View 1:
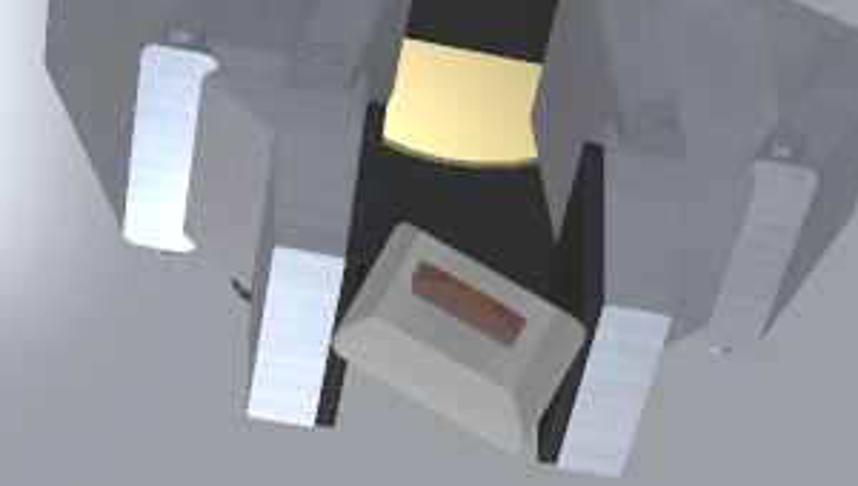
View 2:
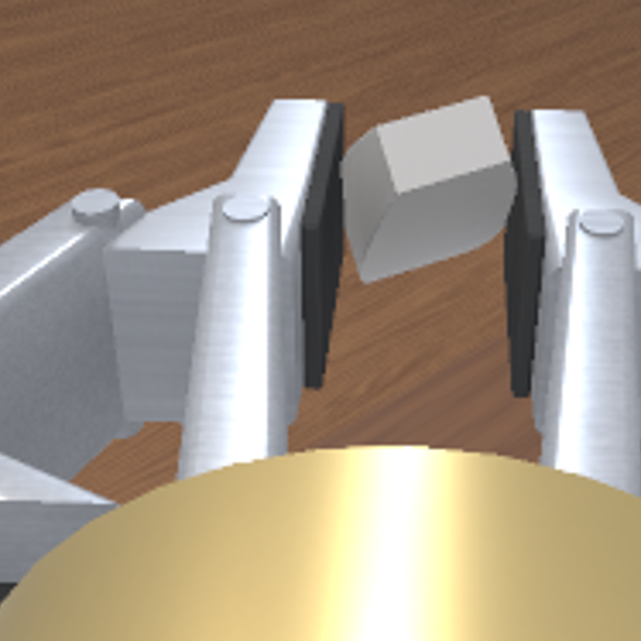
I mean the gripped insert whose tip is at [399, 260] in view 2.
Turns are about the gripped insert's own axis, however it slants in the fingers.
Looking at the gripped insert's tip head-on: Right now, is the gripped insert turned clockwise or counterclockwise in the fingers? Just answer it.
clockwise
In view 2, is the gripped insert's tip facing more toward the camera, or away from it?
away
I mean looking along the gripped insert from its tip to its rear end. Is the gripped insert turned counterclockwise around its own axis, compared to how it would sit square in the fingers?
no
